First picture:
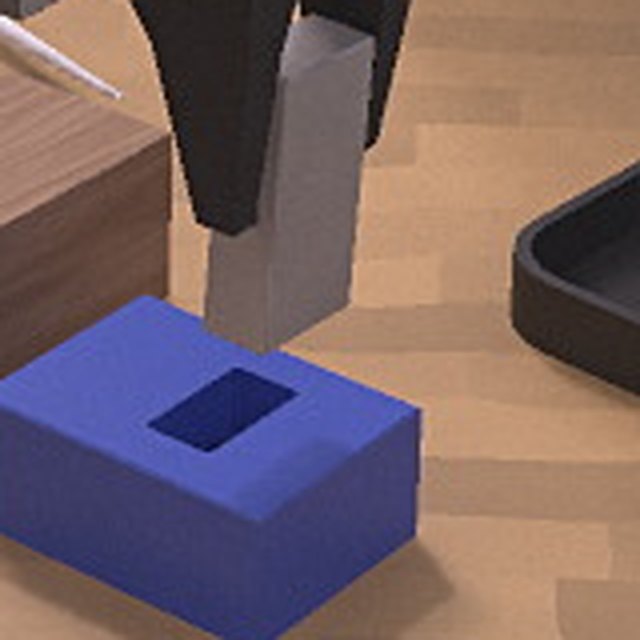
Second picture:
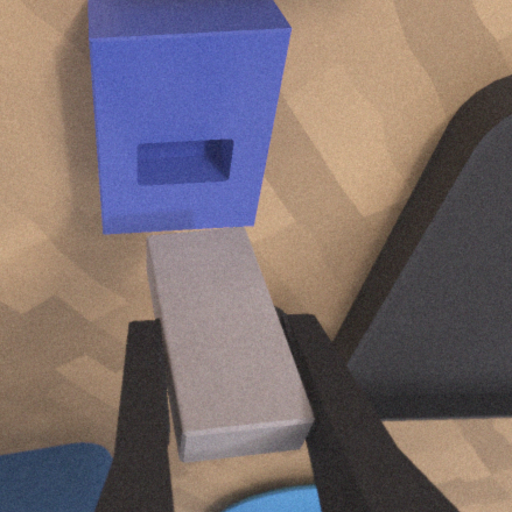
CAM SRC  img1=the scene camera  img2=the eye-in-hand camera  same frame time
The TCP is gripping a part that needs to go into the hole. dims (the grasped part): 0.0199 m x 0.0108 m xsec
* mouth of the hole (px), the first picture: (223, 409)
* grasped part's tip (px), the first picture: (275, 319)
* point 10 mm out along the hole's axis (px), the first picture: (224, 345)
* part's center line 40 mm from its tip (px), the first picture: (300, 51)
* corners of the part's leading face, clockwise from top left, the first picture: (205, 331), (288, 283), (345, 307), (262, 356)
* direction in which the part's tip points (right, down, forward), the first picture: [-0.08, 0.94, 0.34]
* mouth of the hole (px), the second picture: (184, 163)
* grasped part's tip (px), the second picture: (193, 247)
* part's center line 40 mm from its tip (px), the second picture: (244, 438)
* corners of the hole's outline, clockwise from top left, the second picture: (136, 143), (234, 138), (228, 181), (137, 186)
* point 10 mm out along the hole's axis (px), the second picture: (191, 192)
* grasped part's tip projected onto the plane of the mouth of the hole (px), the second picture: (182, 193)
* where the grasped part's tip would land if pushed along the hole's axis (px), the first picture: (272, 430)

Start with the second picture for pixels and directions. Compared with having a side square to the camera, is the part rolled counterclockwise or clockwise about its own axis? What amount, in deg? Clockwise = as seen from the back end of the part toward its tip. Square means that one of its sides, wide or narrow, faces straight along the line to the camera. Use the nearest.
clockwise, 13°

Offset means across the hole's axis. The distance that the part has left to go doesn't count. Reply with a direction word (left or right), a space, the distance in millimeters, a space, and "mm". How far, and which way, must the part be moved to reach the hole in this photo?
right 1.8 mm

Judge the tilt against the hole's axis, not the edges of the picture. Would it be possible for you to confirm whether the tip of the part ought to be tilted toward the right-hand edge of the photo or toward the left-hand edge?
It ought to be tilted toward the right-hand edge.

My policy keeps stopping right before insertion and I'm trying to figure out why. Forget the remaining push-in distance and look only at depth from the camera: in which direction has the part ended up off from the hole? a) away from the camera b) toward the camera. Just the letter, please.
a

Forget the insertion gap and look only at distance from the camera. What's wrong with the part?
Too far from the camera.

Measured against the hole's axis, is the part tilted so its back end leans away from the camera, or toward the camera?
away

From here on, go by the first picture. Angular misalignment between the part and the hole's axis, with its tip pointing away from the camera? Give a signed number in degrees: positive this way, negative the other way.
-1

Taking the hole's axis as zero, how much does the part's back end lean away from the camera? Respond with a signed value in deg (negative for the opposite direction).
+1
